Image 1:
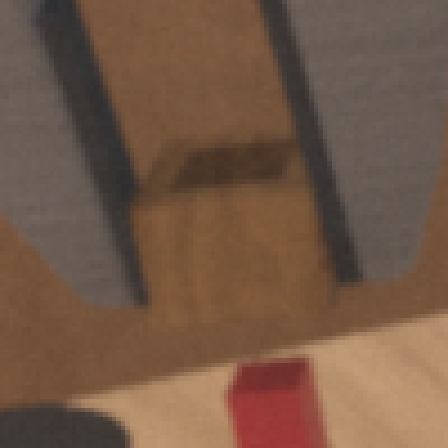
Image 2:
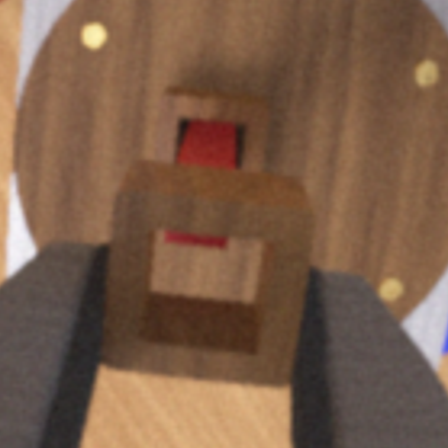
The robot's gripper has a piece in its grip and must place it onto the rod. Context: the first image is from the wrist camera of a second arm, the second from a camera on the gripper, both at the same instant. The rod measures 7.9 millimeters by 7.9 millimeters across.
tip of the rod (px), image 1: (267, 375)
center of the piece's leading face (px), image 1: (261, 283)
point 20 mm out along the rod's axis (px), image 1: (228, 202)
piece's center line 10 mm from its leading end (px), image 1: (242, 195)
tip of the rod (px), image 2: (198, 215)
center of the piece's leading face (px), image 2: (208, 248)
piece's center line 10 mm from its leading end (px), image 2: (206, 281)
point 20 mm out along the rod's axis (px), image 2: (189, 270)
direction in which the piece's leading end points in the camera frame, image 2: [0.06, -0.20, 0.98]
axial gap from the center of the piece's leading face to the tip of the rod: 10.8 mm
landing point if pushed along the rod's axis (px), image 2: (211, 221)
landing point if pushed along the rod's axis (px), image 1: (281, 376)

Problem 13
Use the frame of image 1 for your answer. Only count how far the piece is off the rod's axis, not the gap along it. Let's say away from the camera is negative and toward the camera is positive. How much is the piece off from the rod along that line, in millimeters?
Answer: +1.0 mm

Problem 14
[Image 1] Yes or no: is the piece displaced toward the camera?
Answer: Yes

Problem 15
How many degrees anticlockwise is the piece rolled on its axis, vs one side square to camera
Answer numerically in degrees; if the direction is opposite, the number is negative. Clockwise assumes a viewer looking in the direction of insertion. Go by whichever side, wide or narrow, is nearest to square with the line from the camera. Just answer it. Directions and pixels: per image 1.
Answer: -15

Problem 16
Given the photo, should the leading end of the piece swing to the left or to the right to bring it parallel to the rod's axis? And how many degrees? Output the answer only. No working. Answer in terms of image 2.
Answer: right, 1°
